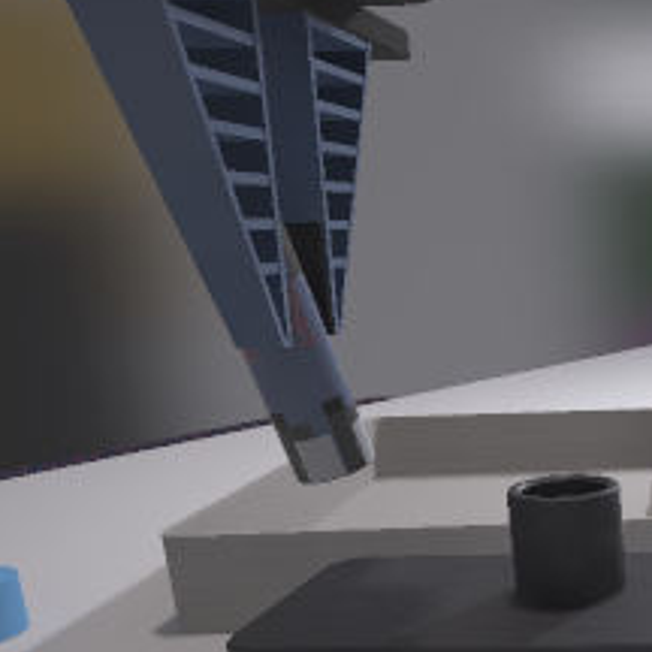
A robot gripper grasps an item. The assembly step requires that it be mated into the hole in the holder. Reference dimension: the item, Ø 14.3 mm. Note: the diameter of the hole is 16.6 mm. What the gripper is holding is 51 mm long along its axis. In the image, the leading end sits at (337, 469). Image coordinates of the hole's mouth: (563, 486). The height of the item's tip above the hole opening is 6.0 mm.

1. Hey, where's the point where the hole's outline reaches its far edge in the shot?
(558, 477)
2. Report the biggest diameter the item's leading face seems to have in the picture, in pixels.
82 px
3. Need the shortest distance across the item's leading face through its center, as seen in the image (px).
19 px
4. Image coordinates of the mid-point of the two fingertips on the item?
(292, 340)
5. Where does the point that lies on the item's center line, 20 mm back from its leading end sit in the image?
(294, 365)
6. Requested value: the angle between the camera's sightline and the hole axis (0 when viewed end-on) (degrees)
77 degrees
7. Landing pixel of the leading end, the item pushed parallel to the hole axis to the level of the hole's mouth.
(342, 501)
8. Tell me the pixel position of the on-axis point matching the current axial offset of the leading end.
(560, 455)
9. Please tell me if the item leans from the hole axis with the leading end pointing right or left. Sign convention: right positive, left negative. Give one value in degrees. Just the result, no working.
13
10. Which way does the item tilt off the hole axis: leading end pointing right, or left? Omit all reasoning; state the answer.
right
